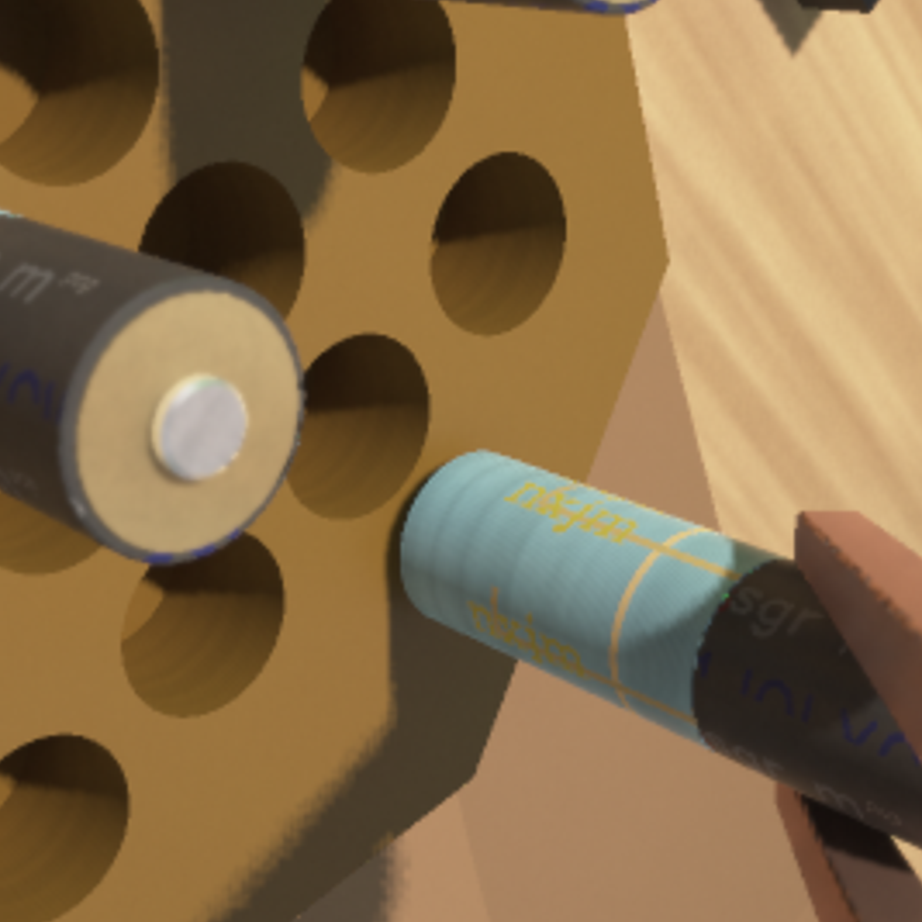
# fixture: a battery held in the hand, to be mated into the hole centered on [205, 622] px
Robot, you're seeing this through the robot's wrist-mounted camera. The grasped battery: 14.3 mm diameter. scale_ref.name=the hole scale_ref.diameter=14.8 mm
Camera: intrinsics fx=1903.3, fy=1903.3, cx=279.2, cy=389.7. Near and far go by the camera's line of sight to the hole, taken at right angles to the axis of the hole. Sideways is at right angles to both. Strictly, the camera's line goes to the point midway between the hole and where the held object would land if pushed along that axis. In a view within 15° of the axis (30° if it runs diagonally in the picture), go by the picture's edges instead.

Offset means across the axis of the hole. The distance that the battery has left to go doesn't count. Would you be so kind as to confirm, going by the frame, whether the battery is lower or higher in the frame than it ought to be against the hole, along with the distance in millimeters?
Higher, 15 mm
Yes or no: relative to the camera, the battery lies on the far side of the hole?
Yes
